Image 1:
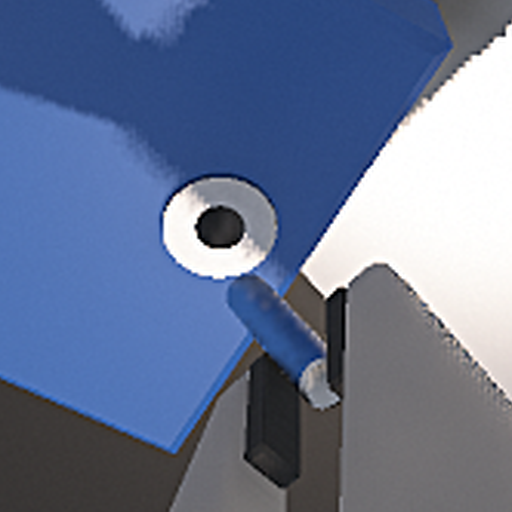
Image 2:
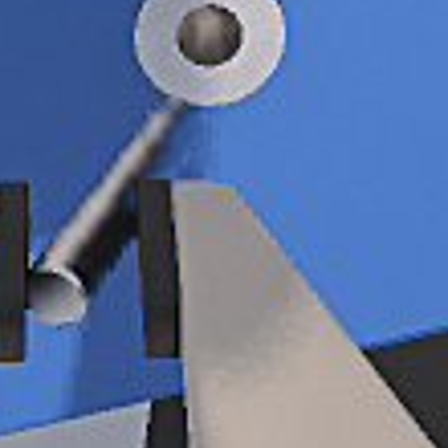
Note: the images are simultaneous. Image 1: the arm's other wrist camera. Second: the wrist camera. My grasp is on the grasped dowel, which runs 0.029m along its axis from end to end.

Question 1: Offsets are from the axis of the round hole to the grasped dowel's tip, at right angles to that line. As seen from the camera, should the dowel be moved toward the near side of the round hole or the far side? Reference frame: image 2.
far
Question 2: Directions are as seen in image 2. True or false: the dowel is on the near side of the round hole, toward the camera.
True
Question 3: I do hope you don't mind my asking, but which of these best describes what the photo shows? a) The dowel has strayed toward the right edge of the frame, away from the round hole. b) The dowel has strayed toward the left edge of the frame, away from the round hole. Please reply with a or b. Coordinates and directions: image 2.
b
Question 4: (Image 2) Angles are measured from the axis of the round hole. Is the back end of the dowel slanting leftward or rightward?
It slants leftward.
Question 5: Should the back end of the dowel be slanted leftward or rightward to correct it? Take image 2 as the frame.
It should be slanted rightward.
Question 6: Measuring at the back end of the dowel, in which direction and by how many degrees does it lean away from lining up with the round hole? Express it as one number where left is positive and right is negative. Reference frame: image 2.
+19.8°
